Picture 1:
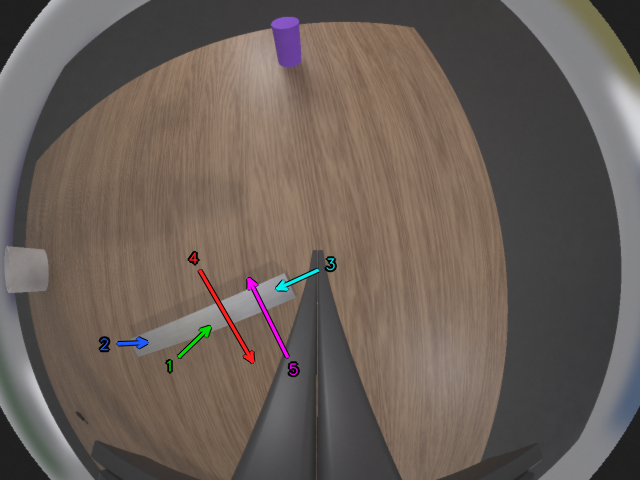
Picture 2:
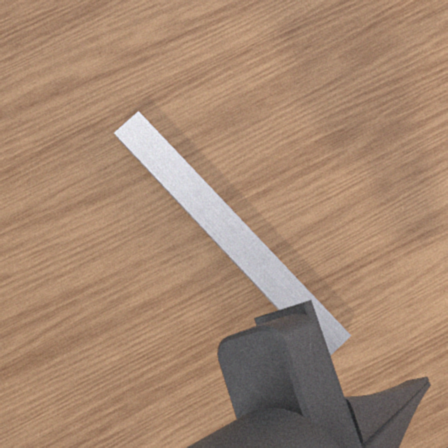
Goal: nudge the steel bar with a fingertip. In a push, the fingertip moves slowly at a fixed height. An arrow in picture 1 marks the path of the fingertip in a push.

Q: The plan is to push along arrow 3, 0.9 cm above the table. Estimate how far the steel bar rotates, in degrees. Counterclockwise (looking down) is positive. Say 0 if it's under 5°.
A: 0
